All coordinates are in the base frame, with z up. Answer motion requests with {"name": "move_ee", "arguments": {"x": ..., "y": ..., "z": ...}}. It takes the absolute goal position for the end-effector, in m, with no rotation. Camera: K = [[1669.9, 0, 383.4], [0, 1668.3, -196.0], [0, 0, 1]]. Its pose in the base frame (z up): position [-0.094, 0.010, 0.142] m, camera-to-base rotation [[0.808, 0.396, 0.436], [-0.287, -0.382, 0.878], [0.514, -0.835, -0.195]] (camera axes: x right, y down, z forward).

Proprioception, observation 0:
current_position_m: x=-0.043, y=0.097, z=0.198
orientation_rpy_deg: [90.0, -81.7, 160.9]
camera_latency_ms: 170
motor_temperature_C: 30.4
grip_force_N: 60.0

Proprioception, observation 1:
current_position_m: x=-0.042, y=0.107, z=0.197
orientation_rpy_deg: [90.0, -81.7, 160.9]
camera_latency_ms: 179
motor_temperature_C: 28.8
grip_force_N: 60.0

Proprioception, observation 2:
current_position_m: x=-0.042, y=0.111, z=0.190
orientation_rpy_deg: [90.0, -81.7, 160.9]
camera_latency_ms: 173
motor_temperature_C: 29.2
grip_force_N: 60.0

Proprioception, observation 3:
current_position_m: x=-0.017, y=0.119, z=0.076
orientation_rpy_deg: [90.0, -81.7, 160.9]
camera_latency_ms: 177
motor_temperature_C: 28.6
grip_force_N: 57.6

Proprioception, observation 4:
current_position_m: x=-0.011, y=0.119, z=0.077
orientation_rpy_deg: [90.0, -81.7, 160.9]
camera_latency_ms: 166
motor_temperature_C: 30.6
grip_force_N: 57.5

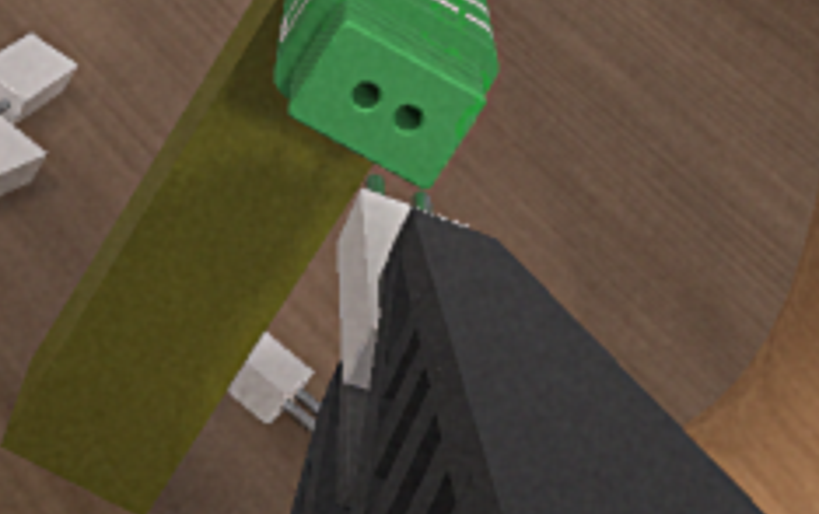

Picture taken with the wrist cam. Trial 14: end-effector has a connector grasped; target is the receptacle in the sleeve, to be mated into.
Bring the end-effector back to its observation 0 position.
{"name": "move_ee", "arguments": {"x": -0.043, "y": 0.097, "z": 0.198}}
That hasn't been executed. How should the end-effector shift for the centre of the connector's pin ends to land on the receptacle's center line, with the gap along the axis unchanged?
{"name": "move_ee", "arguments": {"x": -0.015, "y": 0.120, "z": 0.082}}
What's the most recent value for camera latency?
166 ms
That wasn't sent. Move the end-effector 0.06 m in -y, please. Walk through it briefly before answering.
Now at x=-0.011, y=0.119, z=0.077
Move by x=0.000, y=-0.060, z=0.000
x: -0.011 + 0.000 = -0.011
y: 0.119 - 0.060 = 0.059
z: 0.077 + 0.000 = 0.077
Answer: {"name": "move_ee", "arguments": {"x": -0.011, "y": 0.059, "z": 0.077}}
